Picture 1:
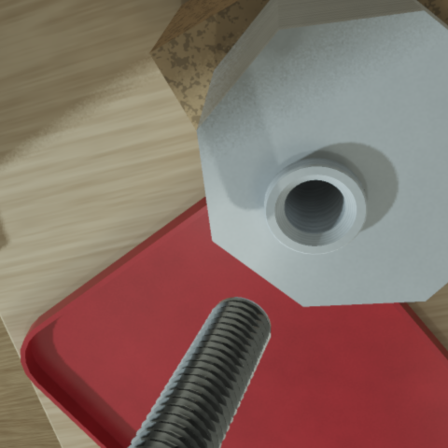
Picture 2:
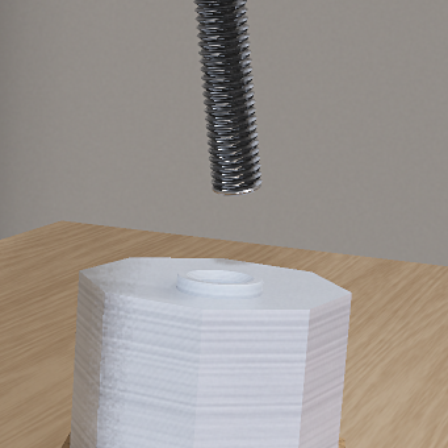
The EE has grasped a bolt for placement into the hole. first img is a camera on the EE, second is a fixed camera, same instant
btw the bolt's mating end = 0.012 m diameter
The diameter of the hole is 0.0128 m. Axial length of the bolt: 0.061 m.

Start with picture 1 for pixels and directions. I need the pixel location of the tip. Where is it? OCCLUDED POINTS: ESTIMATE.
(241,322)

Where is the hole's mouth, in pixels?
(315,211)

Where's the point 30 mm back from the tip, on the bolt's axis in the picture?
(186,426)

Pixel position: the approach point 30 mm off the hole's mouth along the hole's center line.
(324,288)

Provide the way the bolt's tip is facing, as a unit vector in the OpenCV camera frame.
[0.40, -0.38, 0.83]

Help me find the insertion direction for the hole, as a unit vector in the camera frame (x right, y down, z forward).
[0.17, -0.42, 0.89]

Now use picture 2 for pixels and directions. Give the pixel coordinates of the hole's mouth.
(220,276)

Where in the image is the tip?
(237,188)

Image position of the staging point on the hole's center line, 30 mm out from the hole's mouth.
(228,155)

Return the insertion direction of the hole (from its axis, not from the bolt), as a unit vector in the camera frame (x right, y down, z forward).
[-0.05, 0.98, 0.20]

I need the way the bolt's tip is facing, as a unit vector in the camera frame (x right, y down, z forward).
[0.12, 0.92, 0.37]

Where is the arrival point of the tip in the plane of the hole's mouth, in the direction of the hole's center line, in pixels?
(229,291)

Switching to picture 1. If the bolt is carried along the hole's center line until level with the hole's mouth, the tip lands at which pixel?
(246,257)

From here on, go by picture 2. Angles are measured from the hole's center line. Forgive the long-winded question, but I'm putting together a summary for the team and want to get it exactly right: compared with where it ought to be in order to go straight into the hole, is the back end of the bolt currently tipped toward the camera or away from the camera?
Toward

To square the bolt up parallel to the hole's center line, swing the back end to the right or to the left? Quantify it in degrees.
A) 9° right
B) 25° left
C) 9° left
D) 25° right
A

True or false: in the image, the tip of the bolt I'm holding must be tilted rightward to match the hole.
False

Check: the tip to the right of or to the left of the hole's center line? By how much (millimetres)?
Right, 2.5 mm

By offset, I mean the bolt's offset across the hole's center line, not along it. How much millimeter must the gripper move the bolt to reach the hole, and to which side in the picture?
2.5 mm to the left

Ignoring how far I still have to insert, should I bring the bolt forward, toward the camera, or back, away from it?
I should bring it back.

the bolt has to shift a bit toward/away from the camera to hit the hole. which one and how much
away, 18.5 mm

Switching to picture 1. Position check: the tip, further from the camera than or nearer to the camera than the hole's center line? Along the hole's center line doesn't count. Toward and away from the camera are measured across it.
Further

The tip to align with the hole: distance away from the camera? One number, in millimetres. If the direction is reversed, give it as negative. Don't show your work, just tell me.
-11.2
